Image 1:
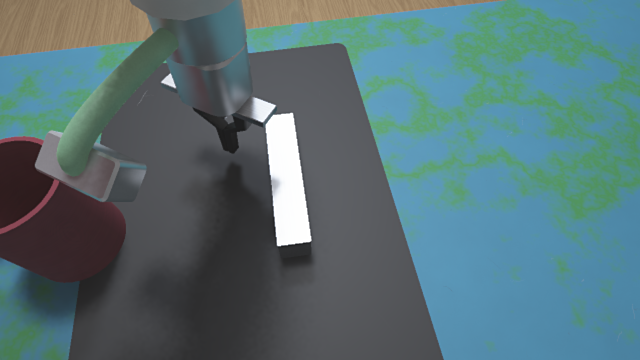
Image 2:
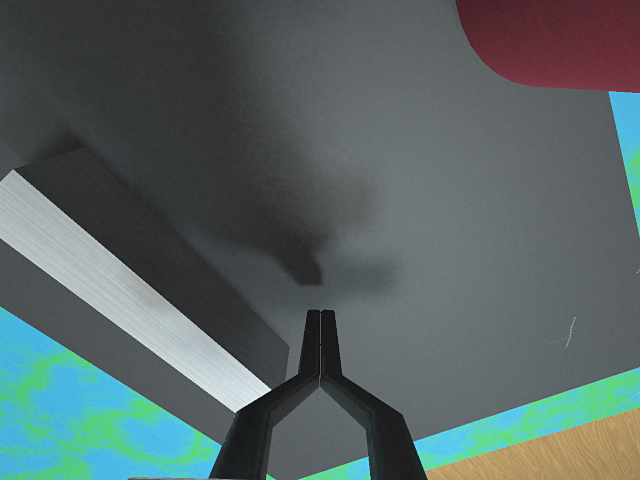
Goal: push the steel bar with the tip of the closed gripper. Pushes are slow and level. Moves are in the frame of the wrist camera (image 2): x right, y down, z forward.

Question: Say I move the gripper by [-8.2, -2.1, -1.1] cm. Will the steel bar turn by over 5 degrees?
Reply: Yes.

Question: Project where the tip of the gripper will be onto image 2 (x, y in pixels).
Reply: [111, 270]

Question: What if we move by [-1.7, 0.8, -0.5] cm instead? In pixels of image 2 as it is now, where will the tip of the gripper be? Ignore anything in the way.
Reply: [279, 339]

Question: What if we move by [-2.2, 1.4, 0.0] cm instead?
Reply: [270, 350]

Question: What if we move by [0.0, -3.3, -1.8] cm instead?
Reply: [321, 239]
